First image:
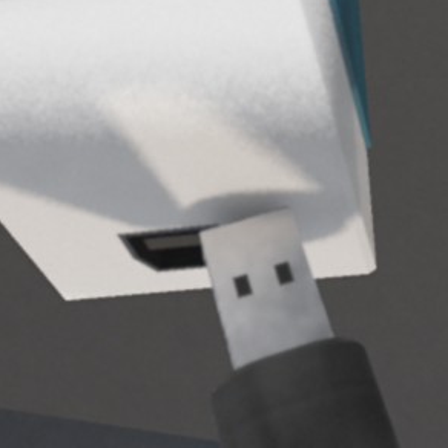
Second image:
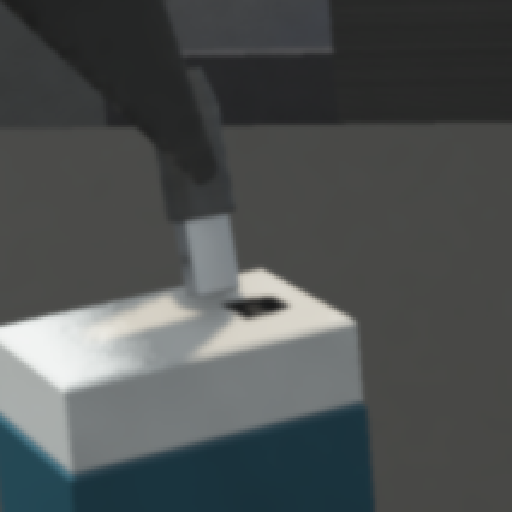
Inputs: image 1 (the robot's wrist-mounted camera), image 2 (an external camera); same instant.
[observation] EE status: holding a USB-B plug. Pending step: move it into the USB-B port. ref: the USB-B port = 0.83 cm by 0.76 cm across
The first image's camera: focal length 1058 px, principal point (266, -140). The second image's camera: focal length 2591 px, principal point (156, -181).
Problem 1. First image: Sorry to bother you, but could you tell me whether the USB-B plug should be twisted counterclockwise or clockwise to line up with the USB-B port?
Counterclockwise
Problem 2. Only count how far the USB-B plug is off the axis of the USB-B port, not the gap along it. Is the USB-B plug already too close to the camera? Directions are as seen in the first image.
Yes
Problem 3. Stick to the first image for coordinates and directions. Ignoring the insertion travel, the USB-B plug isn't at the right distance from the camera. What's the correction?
Move it farther from the camera.
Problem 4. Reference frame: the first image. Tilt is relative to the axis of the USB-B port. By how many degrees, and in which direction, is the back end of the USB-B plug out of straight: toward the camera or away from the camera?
2.3°, toward the camera
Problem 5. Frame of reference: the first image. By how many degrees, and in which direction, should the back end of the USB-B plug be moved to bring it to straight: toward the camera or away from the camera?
2.3°, away from the camera
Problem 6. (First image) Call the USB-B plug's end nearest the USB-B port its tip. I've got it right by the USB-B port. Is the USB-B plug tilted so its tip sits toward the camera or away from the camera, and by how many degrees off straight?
Tip away from the camera, 2.3°
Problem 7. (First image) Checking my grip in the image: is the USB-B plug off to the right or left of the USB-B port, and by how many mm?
Right, 6.0 mm
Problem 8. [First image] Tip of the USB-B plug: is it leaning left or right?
Left.
